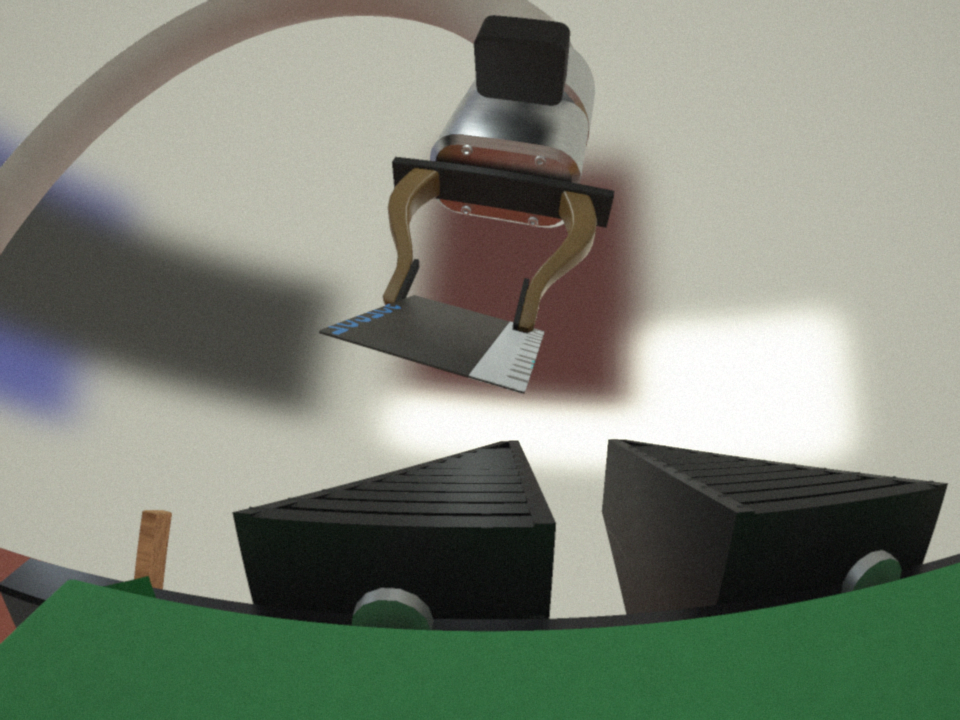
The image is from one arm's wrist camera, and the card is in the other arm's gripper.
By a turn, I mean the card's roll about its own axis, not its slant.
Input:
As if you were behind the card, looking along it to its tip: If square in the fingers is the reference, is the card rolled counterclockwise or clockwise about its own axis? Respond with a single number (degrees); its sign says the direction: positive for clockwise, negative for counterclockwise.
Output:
-5
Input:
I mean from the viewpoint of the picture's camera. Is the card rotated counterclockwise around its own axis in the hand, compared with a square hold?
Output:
no
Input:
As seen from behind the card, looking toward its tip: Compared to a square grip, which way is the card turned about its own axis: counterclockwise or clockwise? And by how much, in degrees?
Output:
counterclockwise, 5°
